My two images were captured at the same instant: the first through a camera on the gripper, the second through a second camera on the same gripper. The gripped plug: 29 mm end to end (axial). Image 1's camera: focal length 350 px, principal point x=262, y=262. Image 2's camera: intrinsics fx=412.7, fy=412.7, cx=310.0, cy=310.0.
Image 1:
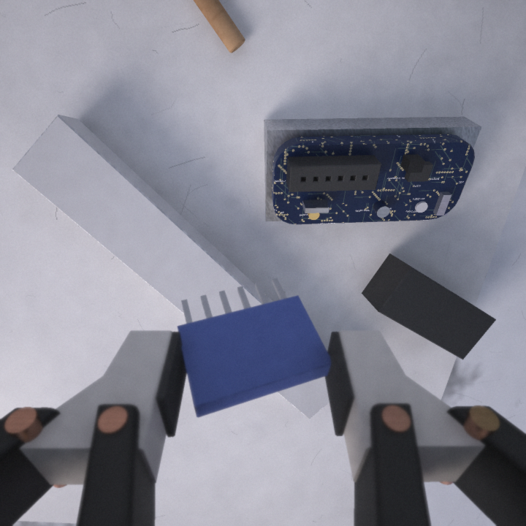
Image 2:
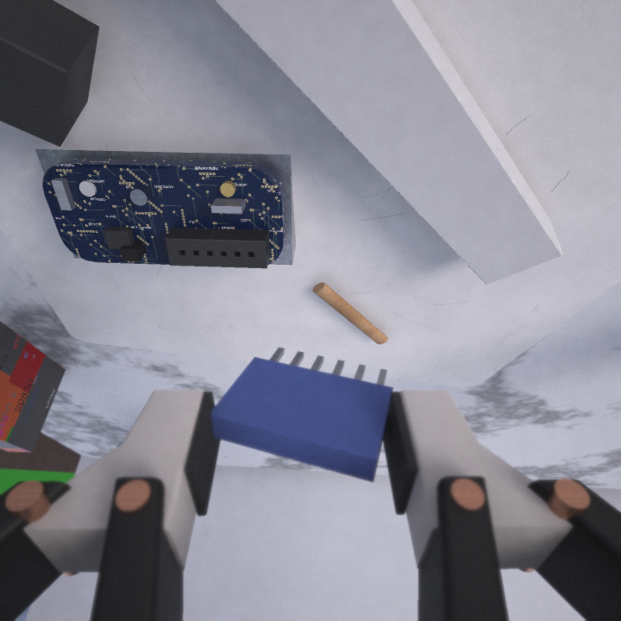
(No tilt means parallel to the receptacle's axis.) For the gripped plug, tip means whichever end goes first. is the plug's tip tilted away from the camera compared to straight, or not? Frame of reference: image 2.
yes

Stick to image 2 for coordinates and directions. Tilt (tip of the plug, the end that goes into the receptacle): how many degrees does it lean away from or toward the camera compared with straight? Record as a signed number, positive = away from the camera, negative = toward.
3.8°

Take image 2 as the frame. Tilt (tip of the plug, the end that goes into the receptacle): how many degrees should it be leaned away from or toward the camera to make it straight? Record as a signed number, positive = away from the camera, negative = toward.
-3.8°

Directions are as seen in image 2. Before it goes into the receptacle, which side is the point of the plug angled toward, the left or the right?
It's angled toward the right.

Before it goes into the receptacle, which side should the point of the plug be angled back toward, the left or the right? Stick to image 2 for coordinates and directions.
It should be angled back toward the left.

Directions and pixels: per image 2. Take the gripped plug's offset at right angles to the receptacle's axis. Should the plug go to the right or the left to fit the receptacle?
It should go to the left.

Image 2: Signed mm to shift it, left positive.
39.8 mm

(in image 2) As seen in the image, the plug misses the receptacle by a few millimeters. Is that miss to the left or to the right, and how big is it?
To the right, 39.8 mm

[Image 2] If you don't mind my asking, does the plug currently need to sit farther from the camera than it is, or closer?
farther
